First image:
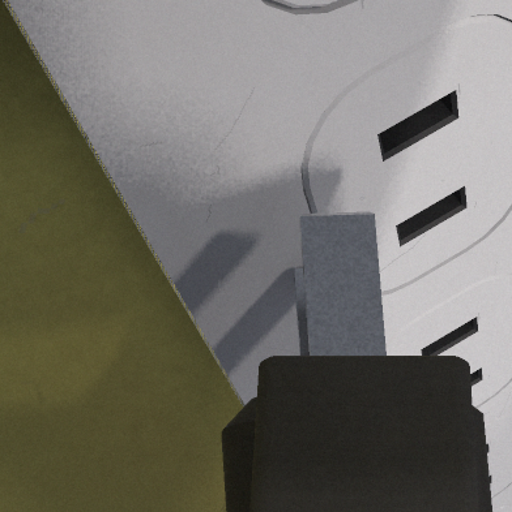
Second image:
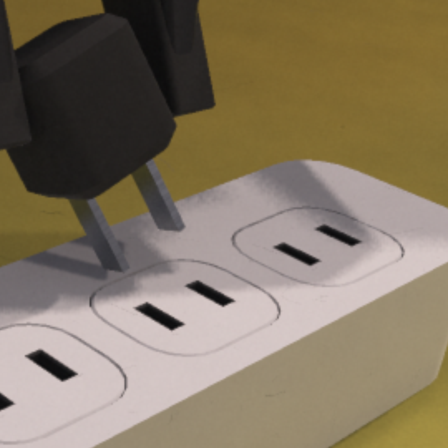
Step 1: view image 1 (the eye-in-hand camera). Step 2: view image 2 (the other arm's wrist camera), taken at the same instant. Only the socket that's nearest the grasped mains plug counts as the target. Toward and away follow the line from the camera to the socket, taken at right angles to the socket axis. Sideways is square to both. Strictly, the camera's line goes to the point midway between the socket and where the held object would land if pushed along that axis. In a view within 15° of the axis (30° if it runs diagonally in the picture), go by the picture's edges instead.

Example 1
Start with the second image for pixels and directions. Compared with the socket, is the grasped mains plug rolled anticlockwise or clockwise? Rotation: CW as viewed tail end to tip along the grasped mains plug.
clockwise
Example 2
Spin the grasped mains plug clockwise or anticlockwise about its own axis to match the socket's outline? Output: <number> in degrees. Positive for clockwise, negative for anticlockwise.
-10
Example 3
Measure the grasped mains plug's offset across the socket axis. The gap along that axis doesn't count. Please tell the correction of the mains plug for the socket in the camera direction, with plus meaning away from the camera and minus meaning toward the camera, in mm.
-9.7 mm
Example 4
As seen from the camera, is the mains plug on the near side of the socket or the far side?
far
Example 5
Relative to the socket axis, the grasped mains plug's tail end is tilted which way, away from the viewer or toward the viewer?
away
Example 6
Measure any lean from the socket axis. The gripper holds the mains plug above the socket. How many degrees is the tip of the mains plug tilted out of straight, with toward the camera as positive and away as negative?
+2°
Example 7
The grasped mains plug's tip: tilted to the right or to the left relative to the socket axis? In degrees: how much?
right, 32°
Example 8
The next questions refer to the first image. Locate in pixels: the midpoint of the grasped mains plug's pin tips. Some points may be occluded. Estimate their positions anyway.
(330, 242)
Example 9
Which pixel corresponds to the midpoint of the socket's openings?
(426, 174)
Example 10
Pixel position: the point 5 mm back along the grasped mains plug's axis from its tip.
(334, 295)
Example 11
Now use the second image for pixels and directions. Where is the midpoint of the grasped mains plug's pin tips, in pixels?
(145, 249)
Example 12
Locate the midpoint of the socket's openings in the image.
(185, 304)
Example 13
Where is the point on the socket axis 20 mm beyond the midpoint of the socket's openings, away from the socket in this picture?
(205, 195)
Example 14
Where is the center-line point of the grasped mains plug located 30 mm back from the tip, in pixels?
(68, 95)
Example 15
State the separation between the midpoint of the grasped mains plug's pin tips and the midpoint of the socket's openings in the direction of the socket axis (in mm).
3.7 mm
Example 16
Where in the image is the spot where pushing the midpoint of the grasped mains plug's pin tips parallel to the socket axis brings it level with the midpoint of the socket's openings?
(142, 268)
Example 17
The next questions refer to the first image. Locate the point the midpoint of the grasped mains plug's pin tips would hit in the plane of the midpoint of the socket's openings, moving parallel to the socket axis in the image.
(311, 216)
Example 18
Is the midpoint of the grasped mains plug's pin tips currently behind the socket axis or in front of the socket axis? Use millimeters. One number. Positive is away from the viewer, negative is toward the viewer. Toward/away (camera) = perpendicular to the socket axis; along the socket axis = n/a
-6.4
